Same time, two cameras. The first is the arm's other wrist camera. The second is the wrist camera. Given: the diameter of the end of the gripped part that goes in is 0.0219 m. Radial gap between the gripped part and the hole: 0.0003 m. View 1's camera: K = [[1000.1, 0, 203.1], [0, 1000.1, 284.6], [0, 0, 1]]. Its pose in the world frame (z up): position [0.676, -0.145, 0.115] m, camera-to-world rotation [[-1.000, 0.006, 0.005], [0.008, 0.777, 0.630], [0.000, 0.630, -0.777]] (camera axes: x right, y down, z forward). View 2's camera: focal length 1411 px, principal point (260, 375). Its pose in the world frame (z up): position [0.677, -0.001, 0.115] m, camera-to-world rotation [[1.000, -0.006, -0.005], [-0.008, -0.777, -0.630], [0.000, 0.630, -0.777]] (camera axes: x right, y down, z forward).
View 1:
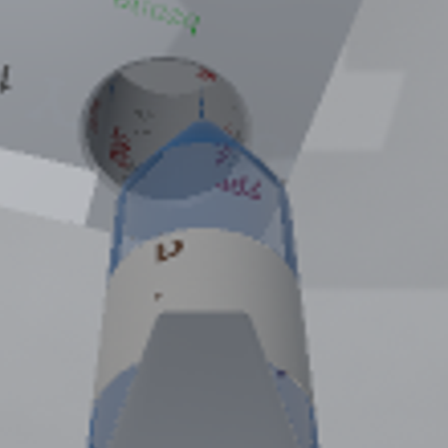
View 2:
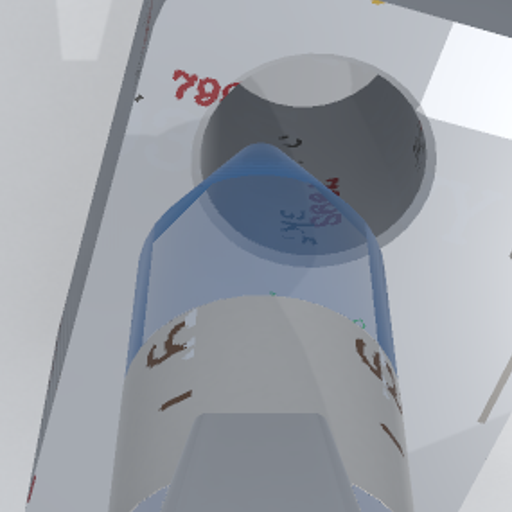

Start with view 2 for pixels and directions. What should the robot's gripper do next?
Shift the gripped part 0.005 m to the right. Then guide it straight in.
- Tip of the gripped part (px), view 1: (203, 137)
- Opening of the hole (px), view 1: (166, 137)
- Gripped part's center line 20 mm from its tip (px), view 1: (203, 220)
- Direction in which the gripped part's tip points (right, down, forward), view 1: [0.00, -0.63, 0.78]
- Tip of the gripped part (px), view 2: (261, 167)
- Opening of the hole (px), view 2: (313, 166)
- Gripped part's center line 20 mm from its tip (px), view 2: (261, 284)
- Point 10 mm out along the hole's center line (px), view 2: (316, 221)
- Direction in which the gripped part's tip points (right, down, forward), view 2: [0.00, -0.63, 0.78]
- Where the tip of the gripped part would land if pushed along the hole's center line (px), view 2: (261, 166)
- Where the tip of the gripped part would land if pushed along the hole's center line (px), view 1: (203, 136)
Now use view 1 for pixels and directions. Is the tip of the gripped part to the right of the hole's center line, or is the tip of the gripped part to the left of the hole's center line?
Right
